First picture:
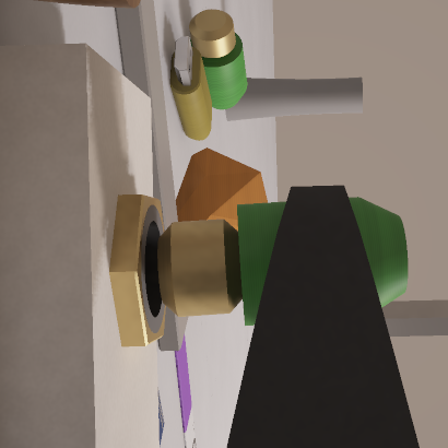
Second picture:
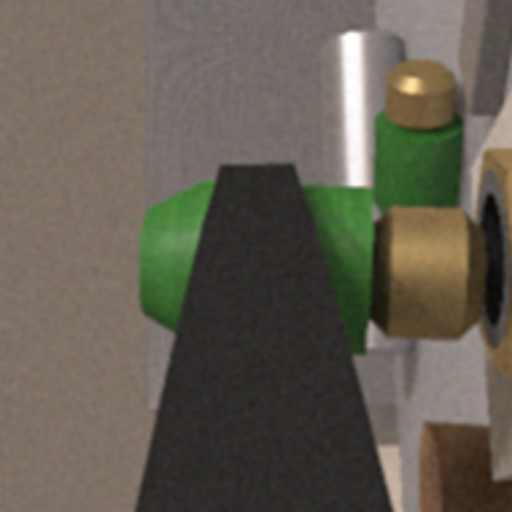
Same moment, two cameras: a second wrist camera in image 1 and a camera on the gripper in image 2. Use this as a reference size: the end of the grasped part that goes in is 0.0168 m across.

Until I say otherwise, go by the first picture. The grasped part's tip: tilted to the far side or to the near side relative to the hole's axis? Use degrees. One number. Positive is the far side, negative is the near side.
-5
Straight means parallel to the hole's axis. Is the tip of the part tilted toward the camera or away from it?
toward
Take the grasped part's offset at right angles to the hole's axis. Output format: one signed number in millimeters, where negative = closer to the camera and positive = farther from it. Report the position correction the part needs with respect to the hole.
2.2
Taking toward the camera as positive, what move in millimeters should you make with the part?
-2.2 mm
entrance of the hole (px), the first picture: (154, 268)
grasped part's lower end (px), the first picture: (161, 270)
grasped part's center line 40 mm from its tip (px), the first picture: (386, 255)
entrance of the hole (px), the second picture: (491, 259)
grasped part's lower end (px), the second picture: (479, 276)
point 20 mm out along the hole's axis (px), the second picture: (334, 263)
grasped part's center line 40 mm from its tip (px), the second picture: (167, 262)
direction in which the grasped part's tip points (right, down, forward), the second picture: [1.00, 0.04, -0.08]
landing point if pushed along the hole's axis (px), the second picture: (493, 275)
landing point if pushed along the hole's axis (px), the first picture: (152, 270)
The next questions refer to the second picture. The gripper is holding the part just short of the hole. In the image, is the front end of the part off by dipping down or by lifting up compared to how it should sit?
down
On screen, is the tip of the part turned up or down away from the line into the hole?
down
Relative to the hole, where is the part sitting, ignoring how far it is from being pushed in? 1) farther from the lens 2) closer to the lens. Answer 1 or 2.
2
